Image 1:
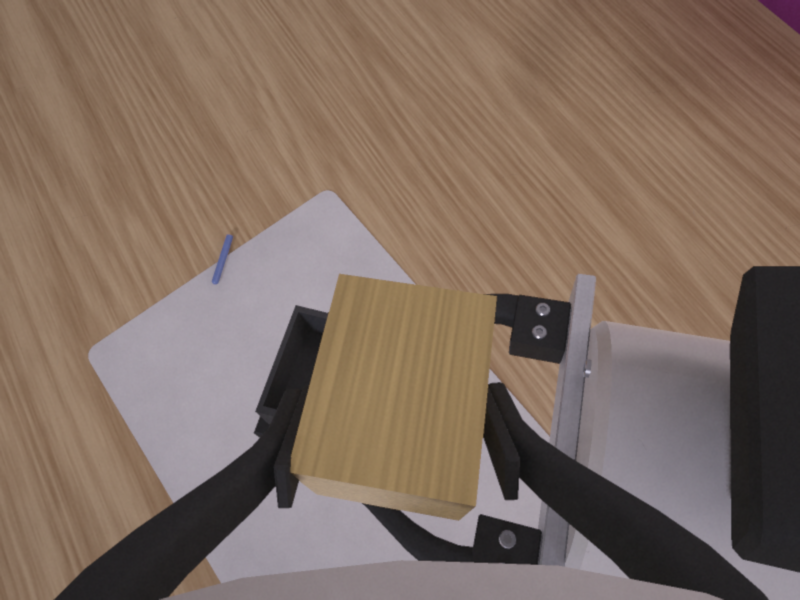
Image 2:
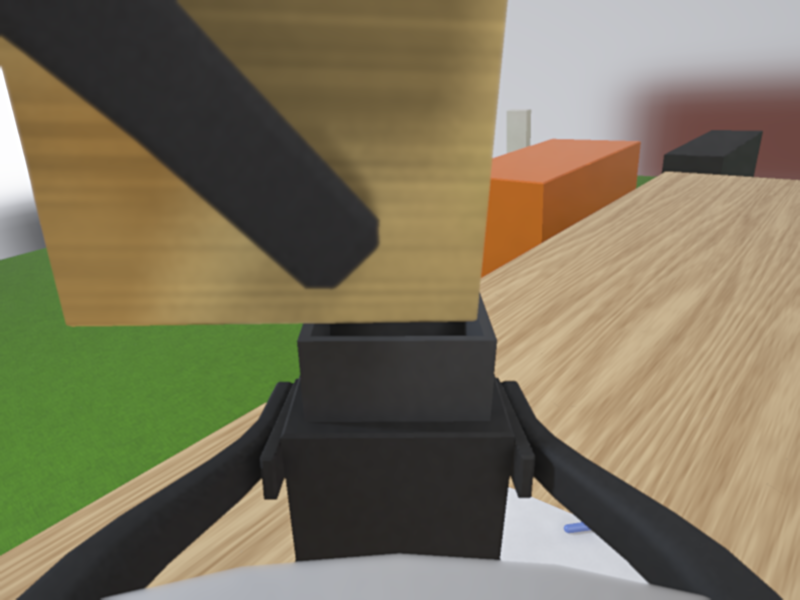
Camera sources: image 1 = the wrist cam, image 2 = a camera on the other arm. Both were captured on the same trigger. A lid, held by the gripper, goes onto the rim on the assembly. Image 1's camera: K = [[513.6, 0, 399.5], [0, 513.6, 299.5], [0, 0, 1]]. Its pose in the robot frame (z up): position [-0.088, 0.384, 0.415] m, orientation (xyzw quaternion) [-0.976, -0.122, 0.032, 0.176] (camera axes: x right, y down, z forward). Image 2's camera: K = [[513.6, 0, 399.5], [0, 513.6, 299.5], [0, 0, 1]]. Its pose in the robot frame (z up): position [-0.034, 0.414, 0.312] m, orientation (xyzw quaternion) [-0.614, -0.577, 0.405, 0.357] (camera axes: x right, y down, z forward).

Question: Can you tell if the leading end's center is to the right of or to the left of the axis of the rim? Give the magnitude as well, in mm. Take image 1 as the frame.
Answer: 23.5 mm right
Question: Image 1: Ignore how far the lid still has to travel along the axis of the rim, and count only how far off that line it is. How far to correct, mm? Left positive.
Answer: 23.5 mm
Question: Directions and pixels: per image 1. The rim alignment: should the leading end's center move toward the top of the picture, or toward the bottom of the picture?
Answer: up
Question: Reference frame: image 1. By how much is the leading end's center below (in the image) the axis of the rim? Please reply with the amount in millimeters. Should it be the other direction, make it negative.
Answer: 19.3
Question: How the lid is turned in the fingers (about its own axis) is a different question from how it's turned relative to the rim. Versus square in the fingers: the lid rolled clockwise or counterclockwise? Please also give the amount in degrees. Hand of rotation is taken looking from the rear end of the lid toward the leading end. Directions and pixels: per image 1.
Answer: 12 deg clockwise
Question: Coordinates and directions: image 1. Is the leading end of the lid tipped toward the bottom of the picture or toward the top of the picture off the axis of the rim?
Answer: down
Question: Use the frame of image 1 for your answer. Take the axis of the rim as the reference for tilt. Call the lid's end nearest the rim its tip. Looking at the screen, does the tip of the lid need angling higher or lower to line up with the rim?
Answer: Higher
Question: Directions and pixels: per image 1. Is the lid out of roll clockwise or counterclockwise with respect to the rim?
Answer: counterclockwise
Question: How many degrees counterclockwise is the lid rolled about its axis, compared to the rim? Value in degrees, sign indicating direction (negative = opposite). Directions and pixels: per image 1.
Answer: 5
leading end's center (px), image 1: (401, 420)
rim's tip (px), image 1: (319, 366)
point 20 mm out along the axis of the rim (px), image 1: (308, 342)
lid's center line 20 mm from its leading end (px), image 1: (400, 396)
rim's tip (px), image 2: (397, 306)
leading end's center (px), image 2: (295, 268)
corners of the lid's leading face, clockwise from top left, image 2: (66, 327), (173, 232), (430, 233), (476, 322)
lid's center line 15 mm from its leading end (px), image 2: (288, 144)
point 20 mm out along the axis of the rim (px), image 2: (396, 202)
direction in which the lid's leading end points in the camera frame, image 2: [-0.03, 0.92, 0.40]
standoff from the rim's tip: 18.6 mm
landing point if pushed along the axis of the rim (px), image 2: (306, 392)
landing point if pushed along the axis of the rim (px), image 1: (401, 435)
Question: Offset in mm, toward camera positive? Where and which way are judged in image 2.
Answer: 26.4 mm
